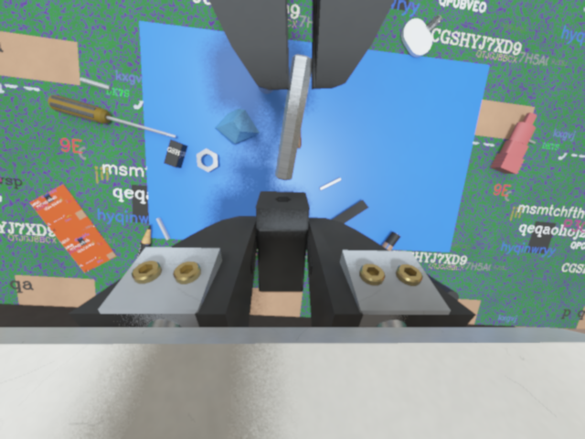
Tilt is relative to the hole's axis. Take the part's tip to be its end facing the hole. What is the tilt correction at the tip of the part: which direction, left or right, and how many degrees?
Right, 8.0°

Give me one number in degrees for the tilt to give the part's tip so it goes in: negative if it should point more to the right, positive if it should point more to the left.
-8.0°

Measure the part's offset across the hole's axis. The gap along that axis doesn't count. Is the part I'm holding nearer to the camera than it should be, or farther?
It's nearer than it should be.

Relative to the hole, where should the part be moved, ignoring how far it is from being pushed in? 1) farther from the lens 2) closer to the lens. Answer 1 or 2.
1
